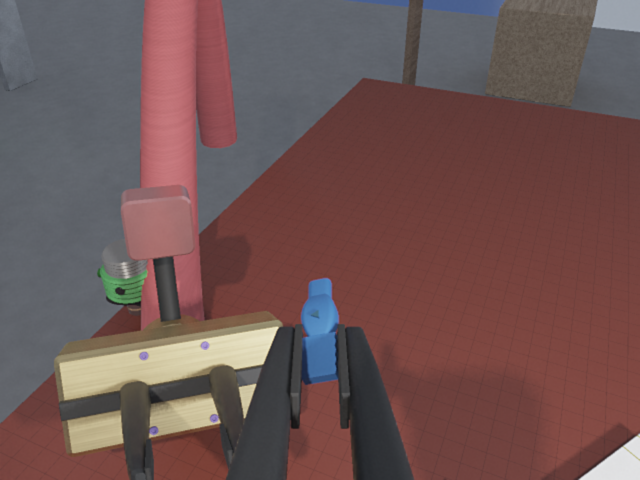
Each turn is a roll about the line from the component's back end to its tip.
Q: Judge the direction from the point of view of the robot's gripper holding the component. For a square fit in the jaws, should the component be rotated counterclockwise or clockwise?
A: clockwise

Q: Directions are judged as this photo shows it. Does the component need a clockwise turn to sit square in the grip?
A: yes

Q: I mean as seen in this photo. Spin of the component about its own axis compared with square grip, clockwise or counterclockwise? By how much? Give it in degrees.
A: counterclockwise, 17°

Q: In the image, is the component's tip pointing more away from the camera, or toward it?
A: away

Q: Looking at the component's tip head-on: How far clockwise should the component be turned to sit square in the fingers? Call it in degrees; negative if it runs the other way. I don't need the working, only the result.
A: -17
